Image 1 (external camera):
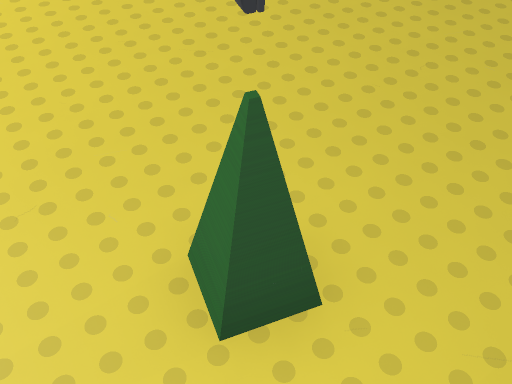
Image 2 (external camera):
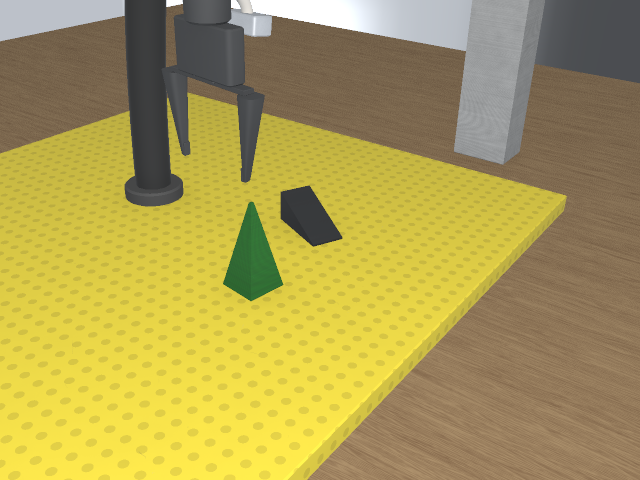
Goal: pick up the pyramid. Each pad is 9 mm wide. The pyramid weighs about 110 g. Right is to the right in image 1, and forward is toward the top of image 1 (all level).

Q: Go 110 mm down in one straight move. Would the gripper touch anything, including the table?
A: Yes.
